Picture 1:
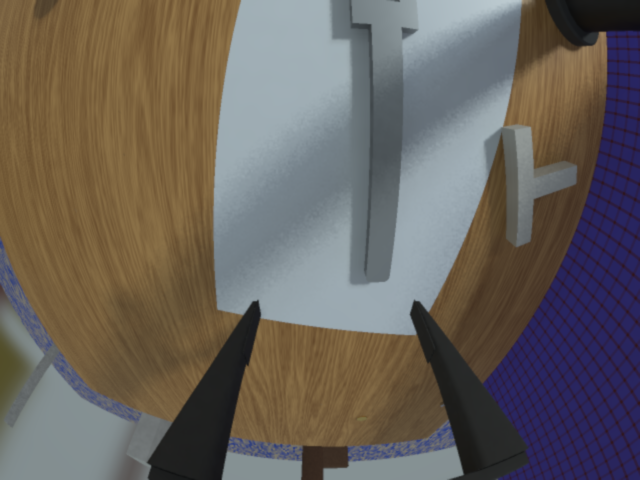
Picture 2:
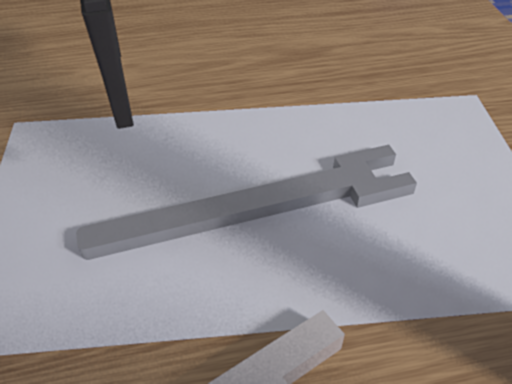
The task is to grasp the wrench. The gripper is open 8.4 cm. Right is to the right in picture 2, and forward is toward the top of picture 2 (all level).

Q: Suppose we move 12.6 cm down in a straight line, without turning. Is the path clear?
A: No
